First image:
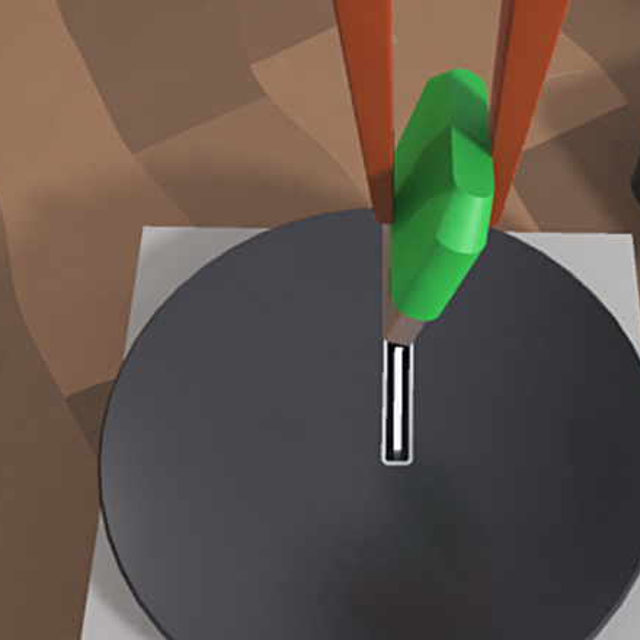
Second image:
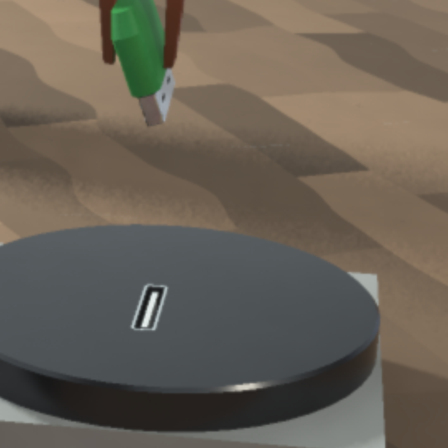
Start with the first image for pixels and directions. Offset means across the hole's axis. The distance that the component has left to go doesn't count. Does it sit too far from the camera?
No.

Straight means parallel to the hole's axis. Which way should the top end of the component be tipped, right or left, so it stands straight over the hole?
It should be tipped left.

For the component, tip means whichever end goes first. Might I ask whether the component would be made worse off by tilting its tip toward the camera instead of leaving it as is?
Yes
